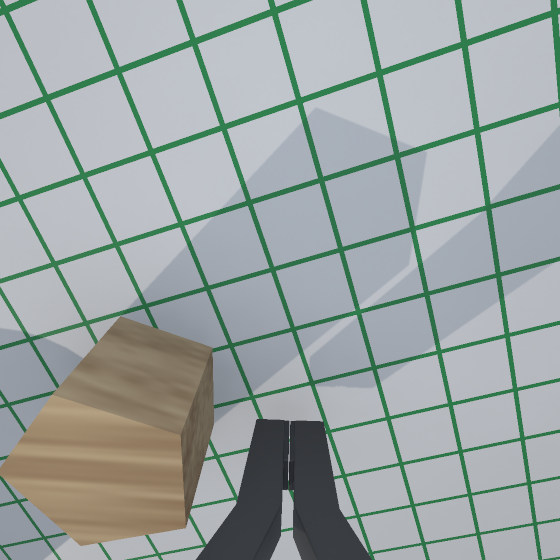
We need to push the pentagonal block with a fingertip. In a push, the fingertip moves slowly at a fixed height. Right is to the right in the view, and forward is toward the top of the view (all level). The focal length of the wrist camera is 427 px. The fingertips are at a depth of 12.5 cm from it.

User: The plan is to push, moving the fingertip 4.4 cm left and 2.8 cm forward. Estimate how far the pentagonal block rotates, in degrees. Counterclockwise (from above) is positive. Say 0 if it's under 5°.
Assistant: 37
